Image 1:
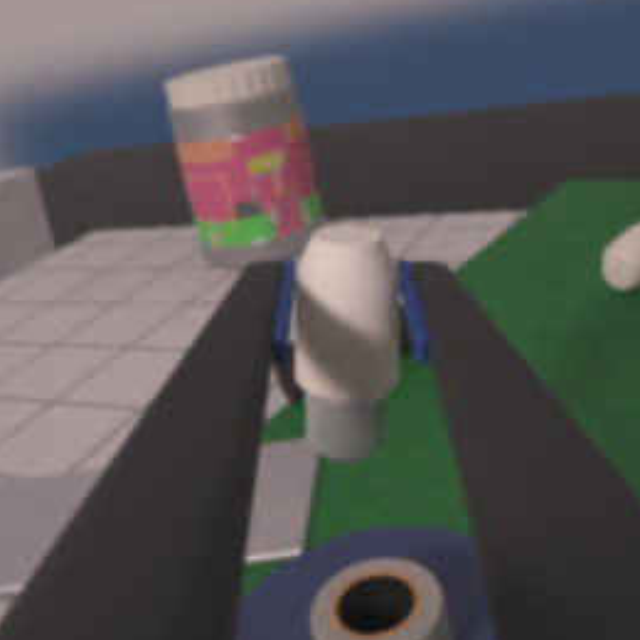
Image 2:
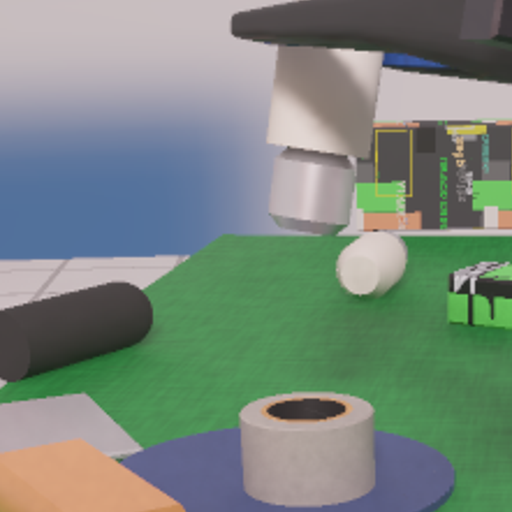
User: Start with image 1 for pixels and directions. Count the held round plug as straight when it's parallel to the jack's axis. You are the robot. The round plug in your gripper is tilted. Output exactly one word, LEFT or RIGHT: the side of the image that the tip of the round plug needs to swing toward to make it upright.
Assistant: RIGHT

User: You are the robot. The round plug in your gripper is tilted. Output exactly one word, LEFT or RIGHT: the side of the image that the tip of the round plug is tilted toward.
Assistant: LEFT

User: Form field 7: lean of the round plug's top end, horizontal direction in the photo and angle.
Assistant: Right, 12°

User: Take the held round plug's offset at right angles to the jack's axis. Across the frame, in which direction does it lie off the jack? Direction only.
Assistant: right
